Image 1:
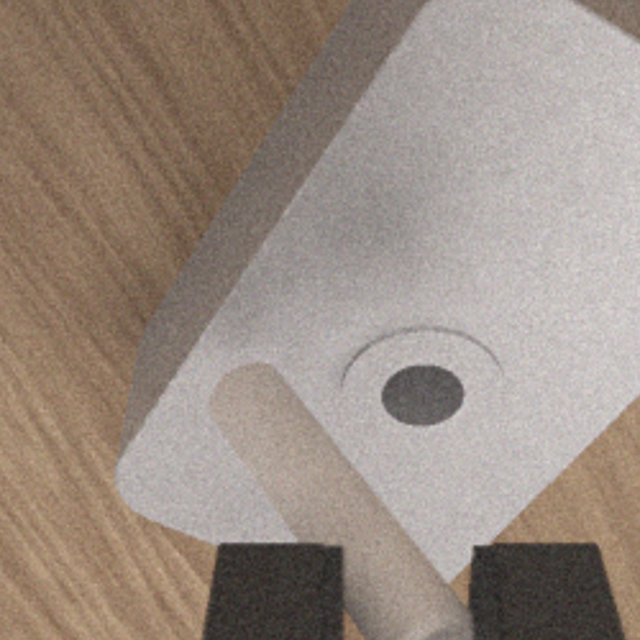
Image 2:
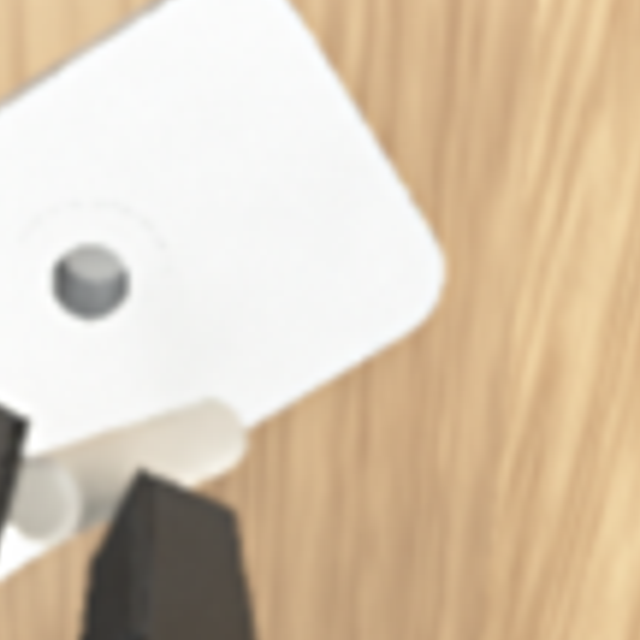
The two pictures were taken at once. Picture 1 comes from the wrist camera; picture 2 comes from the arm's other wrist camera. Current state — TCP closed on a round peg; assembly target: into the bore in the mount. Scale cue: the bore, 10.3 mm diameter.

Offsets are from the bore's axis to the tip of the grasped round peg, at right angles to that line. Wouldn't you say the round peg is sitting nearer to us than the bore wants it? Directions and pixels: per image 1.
Yes

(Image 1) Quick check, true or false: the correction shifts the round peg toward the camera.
False

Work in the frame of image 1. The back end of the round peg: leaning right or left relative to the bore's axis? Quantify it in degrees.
27.5° right

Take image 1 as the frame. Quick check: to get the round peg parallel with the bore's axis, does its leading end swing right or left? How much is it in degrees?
27.5° right

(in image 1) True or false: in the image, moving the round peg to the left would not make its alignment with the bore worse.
False

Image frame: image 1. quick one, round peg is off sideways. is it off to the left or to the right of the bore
to the left

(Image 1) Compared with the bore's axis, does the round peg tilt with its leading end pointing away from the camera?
yes
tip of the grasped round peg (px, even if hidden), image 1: [243, 391]
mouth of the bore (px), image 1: [422, 396]
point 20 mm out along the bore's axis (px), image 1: [431, 513]
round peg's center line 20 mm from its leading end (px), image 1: [321, 497]
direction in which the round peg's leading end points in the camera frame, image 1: [-0.46, -0.54, 0.71]
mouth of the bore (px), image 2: [89, 282]
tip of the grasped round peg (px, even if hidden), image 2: [215, 433]
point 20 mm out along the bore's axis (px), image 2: [81, 326]
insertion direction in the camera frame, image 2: [-0.01, -0.38, 0.92]
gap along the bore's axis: 8.8 mm
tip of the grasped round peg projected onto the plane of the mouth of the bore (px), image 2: [212, 410]
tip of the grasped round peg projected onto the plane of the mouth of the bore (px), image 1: [247, 343]

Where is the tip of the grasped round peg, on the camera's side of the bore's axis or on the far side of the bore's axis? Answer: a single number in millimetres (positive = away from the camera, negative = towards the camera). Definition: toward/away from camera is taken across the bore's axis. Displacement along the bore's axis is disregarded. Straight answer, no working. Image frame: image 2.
+16.6

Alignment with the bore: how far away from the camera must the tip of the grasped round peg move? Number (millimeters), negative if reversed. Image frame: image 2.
-16.6
